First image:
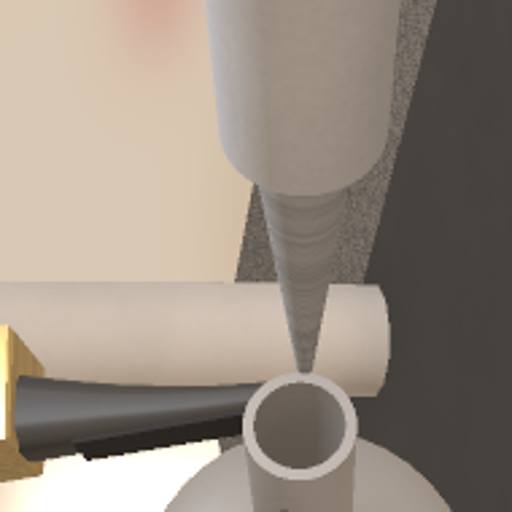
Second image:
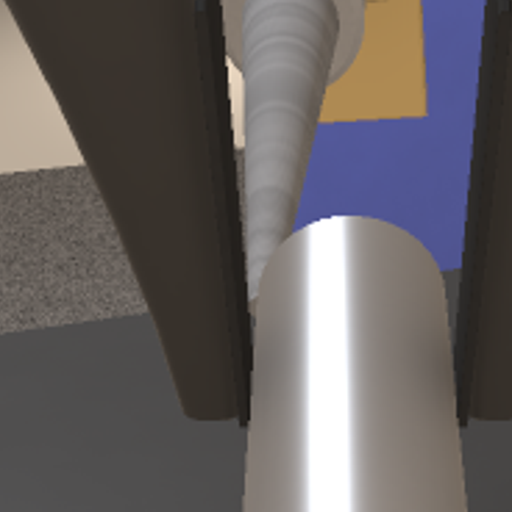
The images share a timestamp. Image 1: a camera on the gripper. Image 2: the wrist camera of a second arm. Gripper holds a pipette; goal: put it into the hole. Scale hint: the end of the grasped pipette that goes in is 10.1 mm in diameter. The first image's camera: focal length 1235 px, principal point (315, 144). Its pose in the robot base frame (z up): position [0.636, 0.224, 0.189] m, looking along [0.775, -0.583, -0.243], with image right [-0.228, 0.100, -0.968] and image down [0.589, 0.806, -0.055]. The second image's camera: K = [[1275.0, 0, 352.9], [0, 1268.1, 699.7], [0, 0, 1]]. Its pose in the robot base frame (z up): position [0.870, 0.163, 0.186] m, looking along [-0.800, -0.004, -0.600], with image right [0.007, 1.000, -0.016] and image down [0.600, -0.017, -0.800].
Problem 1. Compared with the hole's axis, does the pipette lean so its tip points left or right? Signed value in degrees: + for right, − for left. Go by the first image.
-1
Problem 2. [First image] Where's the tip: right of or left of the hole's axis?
right
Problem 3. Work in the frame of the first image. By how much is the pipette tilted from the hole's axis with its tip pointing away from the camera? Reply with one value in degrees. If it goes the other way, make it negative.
1
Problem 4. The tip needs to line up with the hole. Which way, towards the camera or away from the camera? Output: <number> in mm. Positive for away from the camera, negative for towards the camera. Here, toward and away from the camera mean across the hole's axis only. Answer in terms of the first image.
-7.0
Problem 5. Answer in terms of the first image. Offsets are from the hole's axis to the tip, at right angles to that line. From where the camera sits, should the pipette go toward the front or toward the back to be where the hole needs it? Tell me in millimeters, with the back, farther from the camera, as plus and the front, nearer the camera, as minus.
-7.0 mm
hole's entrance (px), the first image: (299, 424)
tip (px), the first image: (304, 367)
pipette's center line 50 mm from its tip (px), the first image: (303, 141)
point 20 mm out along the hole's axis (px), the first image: (296, 352)
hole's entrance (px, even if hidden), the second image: (351, 302)
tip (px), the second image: (261, 307)
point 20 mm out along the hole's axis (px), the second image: (349, 169)
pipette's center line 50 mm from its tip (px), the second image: (289, 32)
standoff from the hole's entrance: 1.6 mm
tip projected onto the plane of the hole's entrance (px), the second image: (260, 319)
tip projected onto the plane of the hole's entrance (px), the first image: (304, 372)
